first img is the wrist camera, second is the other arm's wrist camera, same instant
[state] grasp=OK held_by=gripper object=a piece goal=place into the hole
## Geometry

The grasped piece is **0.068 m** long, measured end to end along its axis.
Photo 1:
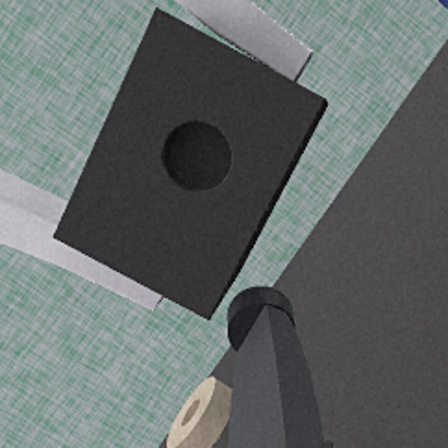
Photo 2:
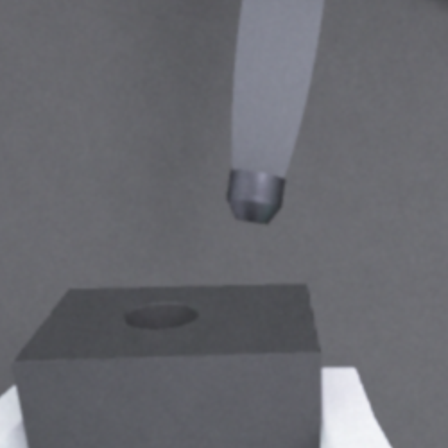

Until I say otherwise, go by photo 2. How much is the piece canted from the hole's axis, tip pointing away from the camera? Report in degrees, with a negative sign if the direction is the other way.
-14.3
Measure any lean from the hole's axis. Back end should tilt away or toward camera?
toward
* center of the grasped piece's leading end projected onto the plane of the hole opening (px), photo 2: [253, 274]
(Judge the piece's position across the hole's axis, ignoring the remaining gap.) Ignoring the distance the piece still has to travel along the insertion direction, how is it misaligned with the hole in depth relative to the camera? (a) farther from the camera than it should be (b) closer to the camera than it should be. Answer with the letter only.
a
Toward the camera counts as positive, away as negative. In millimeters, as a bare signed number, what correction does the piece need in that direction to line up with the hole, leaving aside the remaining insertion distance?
20.2
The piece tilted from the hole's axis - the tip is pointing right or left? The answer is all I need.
left
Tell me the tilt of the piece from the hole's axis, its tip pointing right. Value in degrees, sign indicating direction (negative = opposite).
-11.5
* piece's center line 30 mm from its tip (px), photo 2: [274, 60]
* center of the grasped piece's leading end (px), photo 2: [251, 221]
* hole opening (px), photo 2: [161, 315]
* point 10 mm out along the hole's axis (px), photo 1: [185, 160]
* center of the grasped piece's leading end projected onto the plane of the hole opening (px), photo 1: [265, 289]
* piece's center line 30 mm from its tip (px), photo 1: [269, 418]
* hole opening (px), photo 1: [197, 157]
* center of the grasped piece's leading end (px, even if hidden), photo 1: [259, 303]
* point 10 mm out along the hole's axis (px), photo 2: [155, 257]
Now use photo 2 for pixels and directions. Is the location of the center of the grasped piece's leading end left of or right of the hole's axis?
right
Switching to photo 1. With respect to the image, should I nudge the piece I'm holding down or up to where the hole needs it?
up
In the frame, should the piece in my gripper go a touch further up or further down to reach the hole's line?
up
